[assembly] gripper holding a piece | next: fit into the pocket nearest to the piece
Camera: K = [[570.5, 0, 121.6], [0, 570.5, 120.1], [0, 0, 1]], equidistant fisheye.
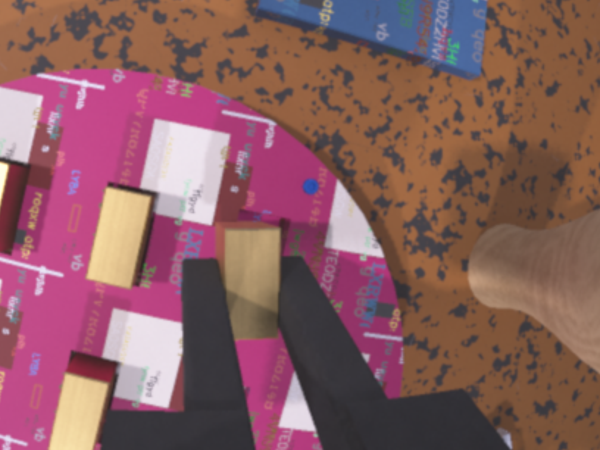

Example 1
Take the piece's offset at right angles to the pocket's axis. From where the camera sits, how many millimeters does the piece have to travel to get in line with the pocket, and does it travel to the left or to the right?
6.0 mm, to the right
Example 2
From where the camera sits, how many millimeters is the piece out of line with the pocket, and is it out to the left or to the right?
6.0 mm, to the left
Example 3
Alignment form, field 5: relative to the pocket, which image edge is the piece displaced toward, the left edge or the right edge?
Left edge
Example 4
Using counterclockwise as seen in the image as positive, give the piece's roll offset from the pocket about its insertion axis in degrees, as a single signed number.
12
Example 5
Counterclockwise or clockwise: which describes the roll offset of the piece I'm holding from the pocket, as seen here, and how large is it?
Counterclockwise, 12°.
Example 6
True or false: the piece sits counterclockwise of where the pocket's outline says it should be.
True.
